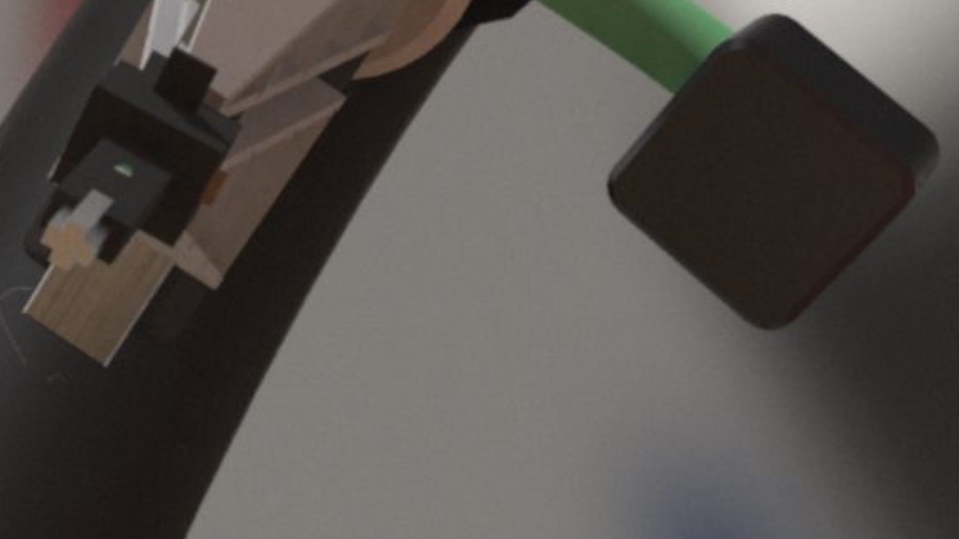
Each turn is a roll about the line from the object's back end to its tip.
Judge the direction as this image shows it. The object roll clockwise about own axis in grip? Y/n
No
